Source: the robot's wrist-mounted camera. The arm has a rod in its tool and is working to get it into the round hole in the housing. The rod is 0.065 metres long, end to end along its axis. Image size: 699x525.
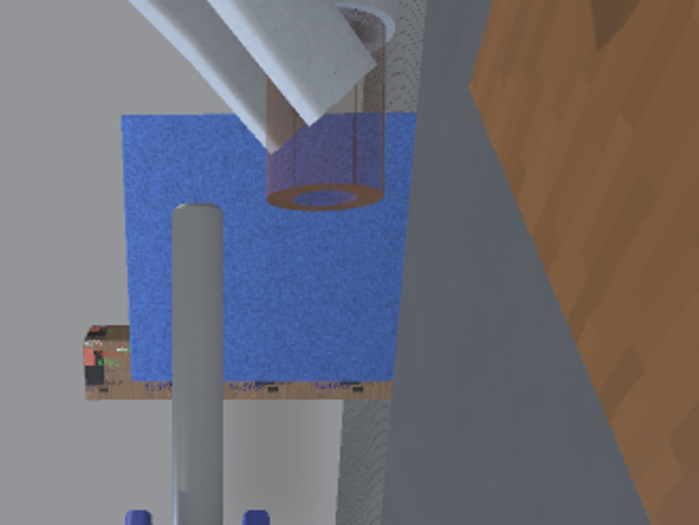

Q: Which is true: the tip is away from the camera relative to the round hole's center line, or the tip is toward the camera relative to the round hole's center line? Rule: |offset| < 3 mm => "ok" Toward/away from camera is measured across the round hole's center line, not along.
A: ok
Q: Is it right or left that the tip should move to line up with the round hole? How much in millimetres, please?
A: right, 17 mm
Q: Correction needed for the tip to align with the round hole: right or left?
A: right
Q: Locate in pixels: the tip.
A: x=197, y=207
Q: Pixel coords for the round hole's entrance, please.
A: x=324, y=198
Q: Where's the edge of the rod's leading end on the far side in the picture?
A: x=199, y=212
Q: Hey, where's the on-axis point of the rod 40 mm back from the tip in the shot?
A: x=197, y=503
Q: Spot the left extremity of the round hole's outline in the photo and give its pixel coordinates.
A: x=294, y=199
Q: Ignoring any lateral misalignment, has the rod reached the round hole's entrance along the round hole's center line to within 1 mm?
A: yes
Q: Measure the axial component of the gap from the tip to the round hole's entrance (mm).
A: 1 mm
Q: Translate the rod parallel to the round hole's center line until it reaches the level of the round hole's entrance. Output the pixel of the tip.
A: x=197, y=202
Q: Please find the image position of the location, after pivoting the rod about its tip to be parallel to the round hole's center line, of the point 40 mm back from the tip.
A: x=197, y=502
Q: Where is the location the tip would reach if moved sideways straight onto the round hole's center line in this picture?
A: x=324, y=203
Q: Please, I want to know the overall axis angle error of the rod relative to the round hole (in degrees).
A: 1°
